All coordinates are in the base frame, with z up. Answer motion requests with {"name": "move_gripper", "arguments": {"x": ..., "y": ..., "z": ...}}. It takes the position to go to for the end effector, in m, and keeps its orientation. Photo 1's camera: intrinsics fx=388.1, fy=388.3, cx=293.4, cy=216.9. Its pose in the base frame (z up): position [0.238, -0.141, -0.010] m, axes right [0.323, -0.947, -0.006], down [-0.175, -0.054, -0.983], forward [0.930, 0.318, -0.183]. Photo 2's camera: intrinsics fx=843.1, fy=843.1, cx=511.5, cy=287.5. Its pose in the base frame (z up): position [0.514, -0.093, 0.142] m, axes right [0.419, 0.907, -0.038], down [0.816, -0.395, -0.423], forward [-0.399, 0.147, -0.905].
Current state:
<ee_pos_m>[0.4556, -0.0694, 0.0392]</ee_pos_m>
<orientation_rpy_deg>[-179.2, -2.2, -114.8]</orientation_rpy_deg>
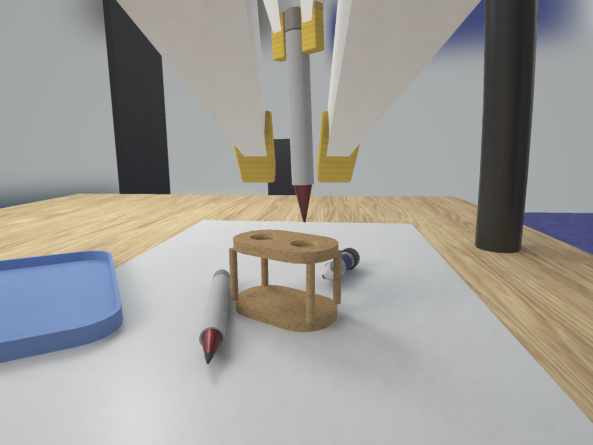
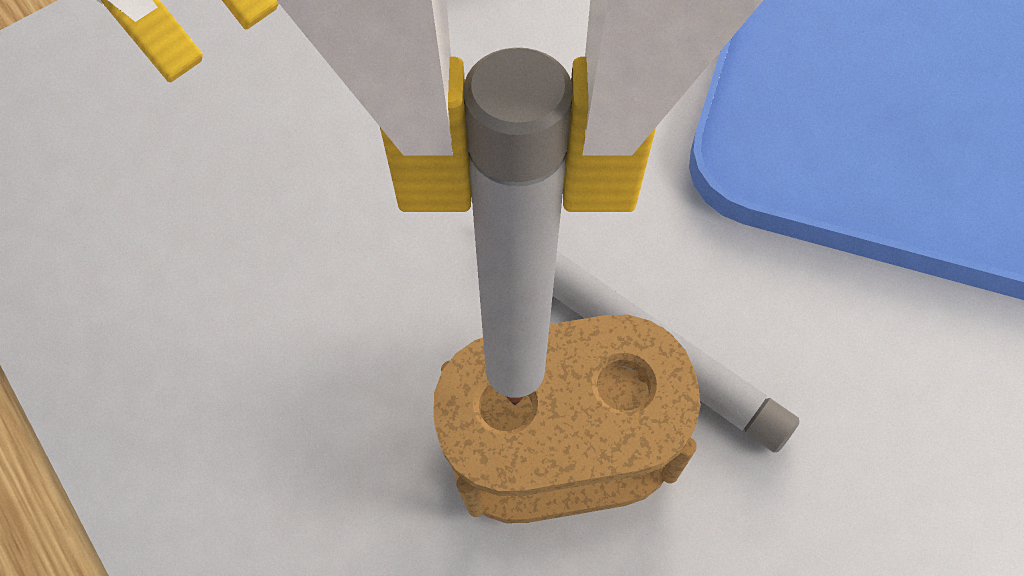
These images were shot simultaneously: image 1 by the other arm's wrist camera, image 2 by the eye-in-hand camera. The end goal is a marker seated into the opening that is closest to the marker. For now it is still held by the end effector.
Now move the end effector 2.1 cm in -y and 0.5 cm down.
{"name": "move_gripper", "arguments": {"x": 0.4556, "y": -0.0904, "z": 0.0342}}
